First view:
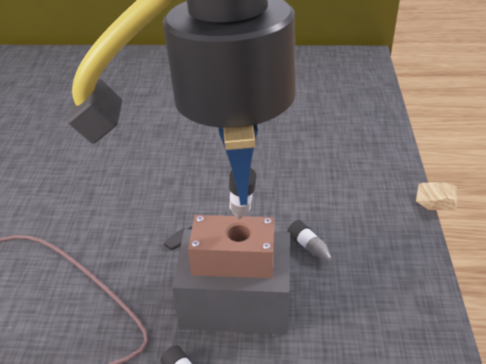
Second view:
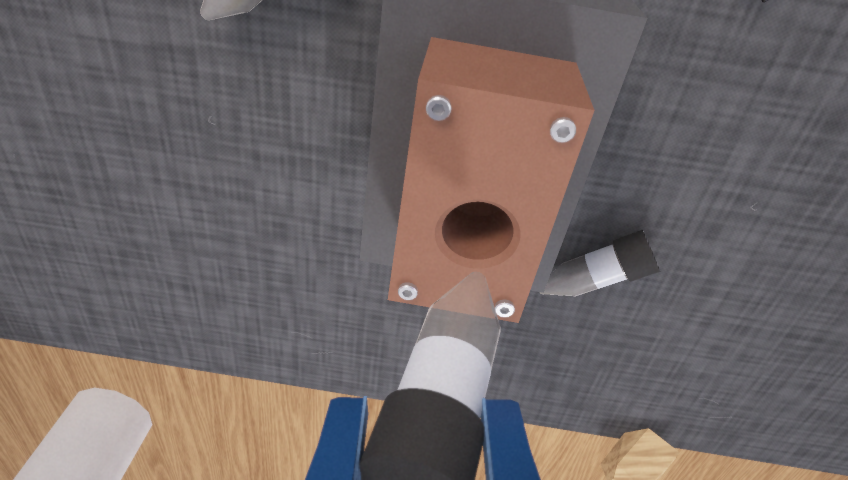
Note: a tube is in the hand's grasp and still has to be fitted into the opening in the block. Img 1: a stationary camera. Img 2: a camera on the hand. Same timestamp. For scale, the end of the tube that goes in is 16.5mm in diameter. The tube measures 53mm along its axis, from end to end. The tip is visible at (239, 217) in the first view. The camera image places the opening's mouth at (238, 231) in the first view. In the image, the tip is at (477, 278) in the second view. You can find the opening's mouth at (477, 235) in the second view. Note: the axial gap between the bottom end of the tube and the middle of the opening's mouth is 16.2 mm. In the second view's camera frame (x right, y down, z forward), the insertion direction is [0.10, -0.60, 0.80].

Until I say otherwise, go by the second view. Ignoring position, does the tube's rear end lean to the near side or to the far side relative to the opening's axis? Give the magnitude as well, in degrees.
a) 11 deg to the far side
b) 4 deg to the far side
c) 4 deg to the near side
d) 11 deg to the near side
b
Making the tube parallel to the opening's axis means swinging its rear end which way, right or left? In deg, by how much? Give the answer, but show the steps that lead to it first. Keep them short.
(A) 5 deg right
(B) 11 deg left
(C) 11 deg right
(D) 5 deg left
Tip at (477, 278)
50 mm back along its center line: (416, 474)
If it were straight, that would be at (470, 474)
The difference has a component of 54.9 px left
At about 5.9 px/mm, that's 54.9 / 5.9 = 9.3 mm
Its rear end leans asin(9.3 / 50) = 11° that way, so its tip points right
Answer: C
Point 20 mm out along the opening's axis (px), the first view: (238, 214)
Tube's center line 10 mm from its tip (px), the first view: (239, 210)
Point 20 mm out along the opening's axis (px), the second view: (475, 285)
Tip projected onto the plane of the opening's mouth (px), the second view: (478, 238)
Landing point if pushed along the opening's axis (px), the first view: (239, 231)
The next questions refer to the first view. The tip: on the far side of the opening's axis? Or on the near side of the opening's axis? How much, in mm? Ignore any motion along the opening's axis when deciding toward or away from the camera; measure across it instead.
0.5 mm to the far side
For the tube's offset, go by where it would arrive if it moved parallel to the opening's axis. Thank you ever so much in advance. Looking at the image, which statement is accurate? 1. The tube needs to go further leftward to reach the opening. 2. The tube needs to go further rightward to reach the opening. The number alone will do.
1
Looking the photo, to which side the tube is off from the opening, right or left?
Right
